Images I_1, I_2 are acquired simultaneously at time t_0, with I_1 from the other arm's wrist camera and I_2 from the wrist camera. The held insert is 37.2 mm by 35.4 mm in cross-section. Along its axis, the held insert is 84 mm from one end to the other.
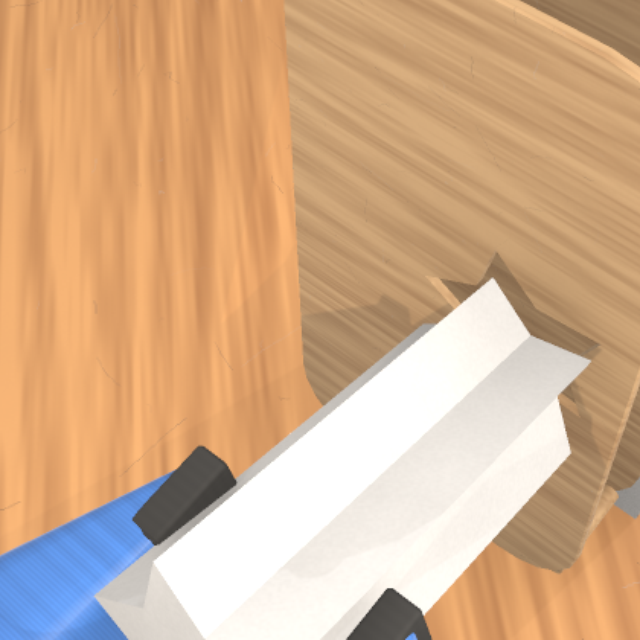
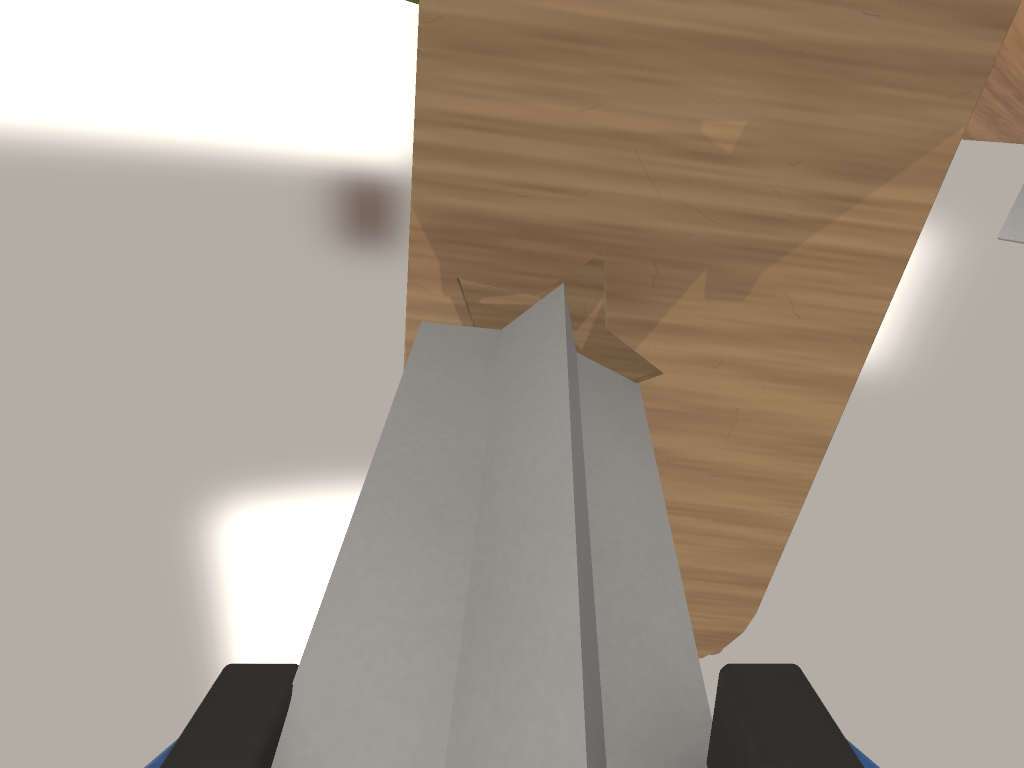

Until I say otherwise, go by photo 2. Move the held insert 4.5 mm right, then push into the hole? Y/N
No. Tilt the held insert's back end 3° right and 13° towards the camera, pivoting on its leading end. Roll it 7° clockwise, as seen from its back end. Then make that move, and push it straight in.
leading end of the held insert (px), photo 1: [507, 369]
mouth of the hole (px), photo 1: [513, 333]
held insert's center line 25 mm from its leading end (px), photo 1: [430, 441]
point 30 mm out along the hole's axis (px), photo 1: [417, 438]
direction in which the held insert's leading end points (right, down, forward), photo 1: [0.61, -0.43, 0.67]
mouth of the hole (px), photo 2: [546, 359]
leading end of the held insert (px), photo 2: [522, 381]
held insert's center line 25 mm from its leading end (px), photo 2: [514, 498]
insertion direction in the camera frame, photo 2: [0.02, -0.42, 0.91]
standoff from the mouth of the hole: 8.2 mm
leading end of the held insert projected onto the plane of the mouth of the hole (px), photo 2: [522, 363]
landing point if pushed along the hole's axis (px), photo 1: [532, 341]
